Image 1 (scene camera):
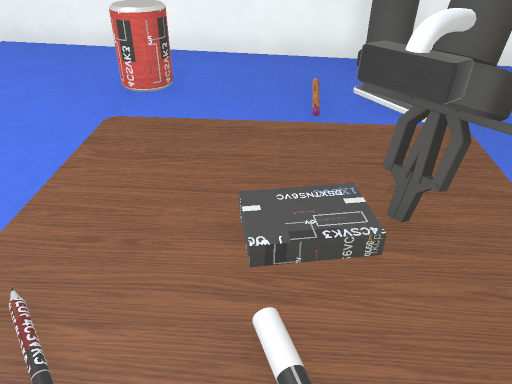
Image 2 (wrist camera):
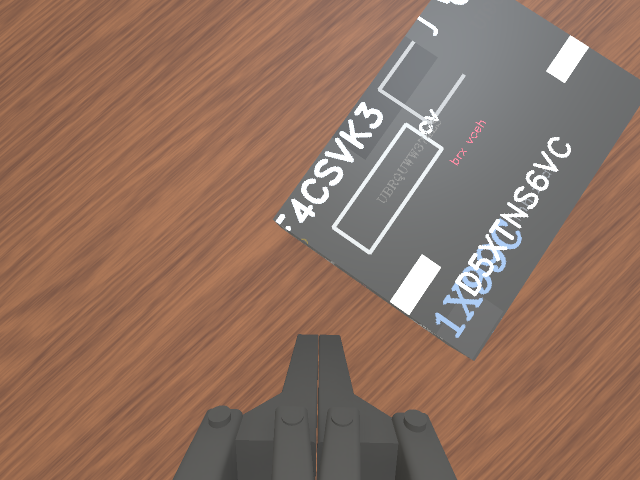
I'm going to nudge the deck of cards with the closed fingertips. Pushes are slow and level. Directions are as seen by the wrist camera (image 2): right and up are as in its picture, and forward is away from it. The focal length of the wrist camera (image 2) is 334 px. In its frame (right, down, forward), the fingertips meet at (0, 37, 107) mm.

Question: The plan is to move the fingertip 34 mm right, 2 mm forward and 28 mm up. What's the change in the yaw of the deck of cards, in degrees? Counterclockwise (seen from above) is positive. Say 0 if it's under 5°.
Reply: 11

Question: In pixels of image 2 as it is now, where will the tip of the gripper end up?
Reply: (422, 265)

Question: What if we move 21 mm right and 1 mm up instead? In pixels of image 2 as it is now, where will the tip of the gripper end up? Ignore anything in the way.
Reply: (384, 351)

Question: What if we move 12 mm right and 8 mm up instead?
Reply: (355, 329)

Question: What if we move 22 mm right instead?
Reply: (388, 354)

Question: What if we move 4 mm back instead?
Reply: (318, 358)
